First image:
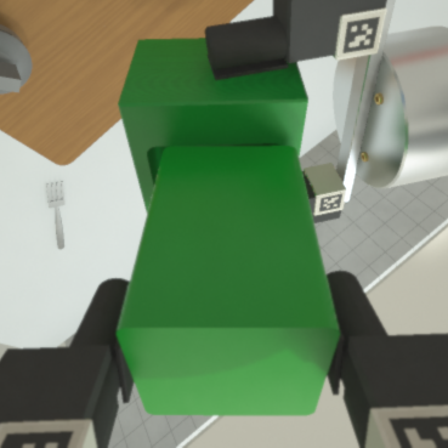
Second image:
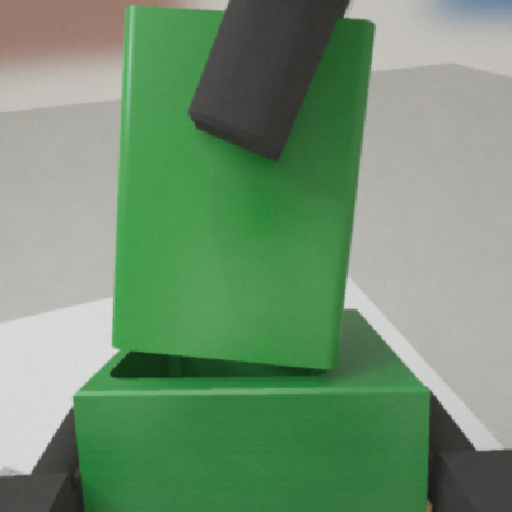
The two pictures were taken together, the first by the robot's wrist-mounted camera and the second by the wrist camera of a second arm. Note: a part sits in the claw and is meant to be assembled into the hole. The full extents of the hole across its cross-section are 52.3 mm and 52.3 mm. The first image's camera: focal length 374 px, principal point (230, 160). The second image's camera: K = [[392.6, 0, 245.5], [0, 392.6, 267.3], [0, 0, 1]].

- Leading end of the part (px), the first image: (230, 196)
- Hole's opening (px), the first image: (217, 191)
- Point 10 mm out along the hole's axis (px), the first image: (217, 209)
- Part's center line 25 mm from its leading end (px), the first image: (230, 244)
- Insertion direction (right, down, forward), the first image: [-0.03, -0.69, 0.72]
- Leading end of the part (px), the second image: (231, 328)
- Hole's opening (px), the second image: (226, 339)
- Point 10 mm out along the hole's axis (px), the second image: (225, 306)
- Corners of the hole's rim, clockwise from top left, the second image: (162, 317), (307, 313), (330, 375), (103, 379)
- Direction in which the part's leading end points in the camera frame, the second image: [-0.08, 0.99, 0.12]
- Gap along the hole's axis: 5 mm
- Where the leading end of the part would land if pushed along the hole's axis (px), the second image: (232, 345)
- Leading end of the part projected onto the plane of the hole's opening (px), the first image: (230, 187)
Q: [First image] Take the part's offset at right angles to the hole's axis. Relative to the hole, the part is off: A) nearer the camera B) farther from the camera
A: A
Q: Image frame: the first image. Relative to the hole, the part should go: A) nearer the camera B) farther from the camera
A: B
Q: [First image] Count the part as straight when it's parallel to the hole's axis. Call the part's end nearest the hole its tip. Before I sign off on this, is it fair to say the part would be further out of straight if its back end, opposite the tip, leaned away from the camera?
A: No
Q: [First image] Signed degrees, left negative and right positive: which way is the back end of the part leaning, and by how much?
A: -2°
